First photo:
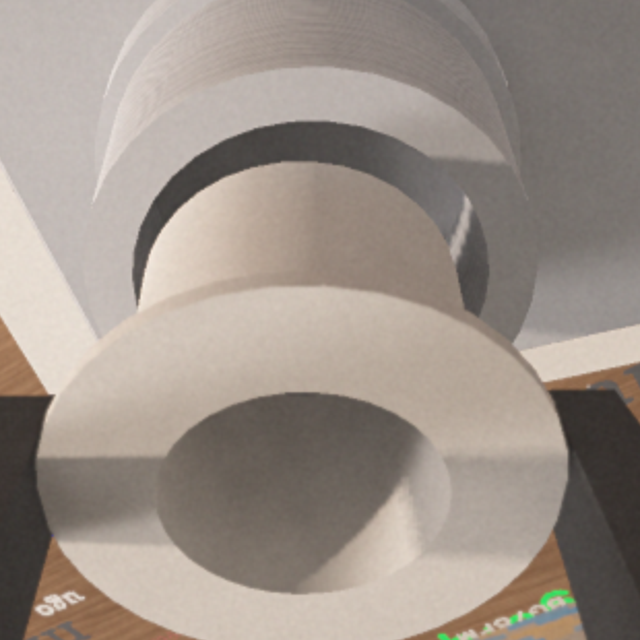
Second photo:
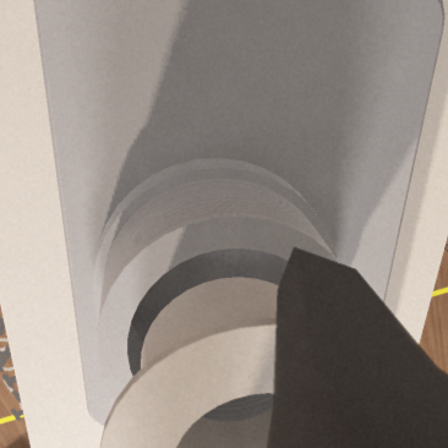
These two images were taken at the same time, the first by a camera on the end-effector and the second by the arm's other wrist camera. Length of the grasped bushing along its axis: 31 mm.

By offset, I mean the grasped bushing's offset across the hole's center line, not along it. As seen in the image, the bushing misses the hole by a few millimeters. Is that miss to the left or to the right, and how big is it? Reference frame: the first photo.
To the left, 1.2 mm

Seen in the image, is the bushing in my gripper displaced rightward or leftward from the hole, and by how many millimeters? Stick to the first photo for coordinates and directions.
Leftward, 1.2 mm

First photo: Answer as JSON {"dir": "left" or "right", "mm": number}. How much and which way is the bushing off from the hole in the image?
{"dir": "left", "mm": 1.2}
